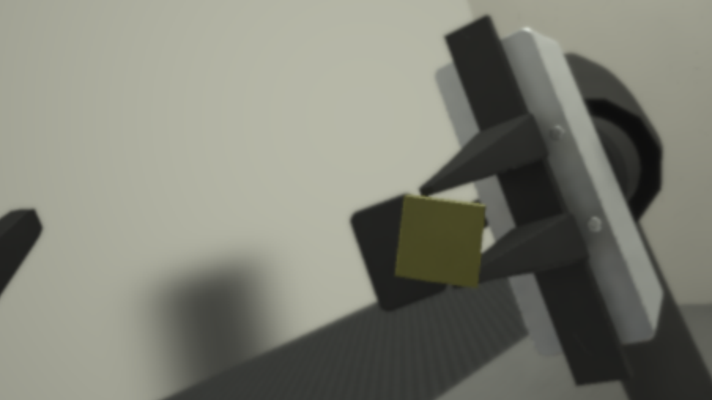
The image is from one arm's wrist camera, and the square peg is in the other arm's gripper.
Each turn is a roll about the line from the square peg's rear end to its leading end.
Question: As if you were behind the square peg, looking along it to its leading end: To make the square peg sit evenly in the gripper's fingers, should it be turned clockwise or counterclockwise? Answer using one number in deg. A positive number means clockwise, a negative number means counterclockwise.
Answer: 26.1
